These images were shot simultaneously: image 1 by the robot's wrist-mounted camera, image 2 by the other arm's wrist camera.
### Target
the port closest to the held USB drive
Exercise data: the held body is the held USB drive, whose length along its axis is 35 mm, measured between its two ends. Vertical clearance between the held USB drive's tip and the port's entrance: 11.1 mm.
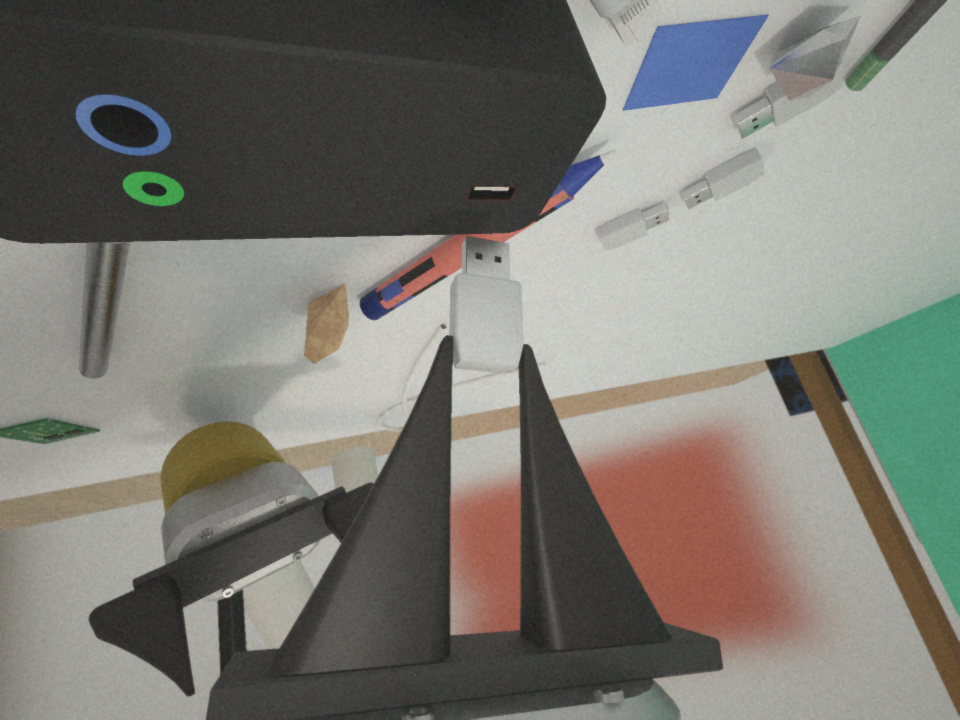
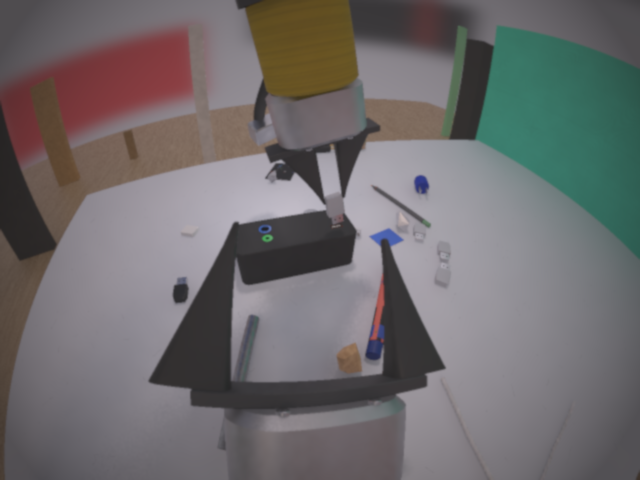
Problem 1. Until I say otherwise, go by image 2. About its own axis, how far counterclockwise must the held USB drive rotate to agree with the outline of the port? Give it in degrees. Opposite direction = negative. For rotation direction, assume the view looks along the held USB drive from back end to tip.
0

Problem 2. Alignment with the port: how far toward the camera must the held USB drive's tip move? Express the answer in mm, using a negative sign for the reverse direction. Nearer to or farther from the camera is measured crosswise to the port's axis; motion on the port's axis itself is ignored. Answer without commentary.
-7.0

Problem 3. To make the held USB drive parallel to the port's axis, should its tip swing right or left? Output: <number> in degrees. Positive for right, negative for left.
-10

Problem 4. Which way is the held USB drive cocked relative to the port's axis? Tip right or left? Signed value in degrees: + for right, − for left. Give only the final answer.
10

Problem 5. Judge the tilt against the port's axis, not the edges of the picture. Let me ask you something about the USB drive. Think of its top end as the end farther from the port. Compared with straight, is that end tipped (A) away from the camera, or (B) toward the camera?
B

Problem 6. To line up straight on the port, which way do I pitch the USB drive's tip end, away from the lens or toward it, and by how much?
Toward the lens, 9°
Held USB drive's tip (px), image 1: (485, 243)
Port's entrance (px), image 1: (491, 193)
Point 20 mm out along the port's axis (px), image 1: (510, 258)
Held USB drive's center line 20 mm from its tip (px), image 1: (486, 311)
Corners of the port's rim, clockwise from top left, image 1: (472, 186), (516, 187), (509, 199), (467, 199)
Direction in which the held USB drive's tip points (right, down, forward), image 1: [0.00, -0.94, 0.33]
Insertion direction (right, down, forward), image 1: [-0.24, -0.92, 0.31]
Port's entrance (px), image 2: (336, 226)
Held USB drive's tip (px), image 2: (337, 221)
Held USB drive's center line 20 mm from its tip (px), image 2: (335, 207)
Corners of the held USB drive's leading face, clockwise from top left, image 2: (331, 222), (341, 218), (343, 221), (332, 224)
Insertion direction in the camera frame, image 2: [-0.02, 0.77, 0.64]
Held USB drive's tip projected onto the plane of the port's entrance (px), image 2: (336, 230)
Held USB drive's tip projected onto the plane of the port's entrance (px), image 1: (476, 209)

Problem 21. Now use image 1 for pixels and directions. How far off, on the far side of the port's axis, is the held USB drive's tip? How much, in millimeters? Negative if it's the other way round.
4.7

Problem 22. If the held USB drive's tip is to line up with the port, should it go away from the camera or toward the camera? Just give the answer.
Toward
